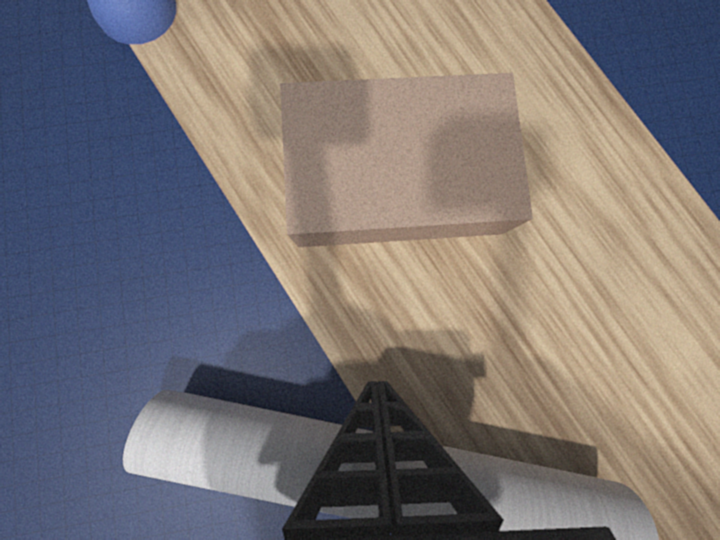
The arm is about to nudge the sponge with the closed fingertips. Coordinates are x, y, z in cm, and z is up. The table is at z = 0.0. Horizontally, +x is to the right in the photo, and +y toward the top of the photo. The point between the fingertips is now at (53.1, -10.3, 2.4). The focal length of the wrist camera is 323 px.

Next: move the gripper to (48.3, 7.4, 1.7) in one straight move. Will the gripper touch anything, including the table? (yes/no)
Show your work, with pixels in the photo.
Path of the gripper's tip: (377, 389) to (274, 7)
Height above the table: 2.4 cm to 1.7 cm
After 6.3 cm, a finger hits the sponge at (328, 233).
Answer: yes

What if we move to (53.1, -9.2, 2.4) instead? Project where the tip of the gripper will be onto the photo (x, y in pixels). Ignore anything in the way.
(376, 362)
